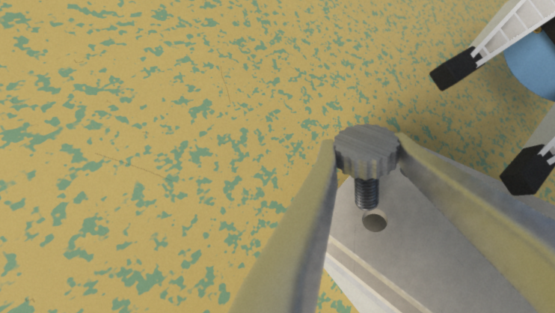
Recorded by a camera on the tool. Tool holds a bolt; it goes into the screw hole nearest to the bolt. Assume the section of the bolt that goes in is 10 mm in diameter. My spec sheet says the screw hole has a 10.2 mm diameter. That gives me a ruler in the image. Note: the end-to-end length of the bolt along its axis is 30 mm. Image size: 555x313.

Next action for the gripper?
Swing the bolt's tail end 2.1 deg to the right and 9.1 deg nearer to the camera, pivoting on its tip. Move the bolt 3.5 mm to the right and 5.4 mm nearer to the camera. Then push it straight in.
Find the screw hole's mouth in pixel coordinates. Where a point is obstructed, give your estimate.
[374, 219]
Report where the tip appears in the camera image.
[366, 202]
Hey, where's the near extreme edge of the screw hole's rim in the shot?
[374, 232]
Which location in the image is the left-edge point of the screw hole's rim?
[362, 218]
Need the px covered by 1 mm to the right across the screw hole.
2.5
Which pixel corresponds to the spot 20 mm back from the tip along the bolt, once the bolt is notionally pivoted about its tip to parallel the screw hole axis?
[367, 168]
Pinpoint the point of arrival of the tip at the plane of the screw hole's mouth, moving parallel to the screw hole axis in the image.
[366, 207]
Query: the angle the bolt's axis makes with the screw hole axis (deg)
9.4 deg
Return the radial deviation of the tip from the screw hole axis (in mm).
6.4 mm
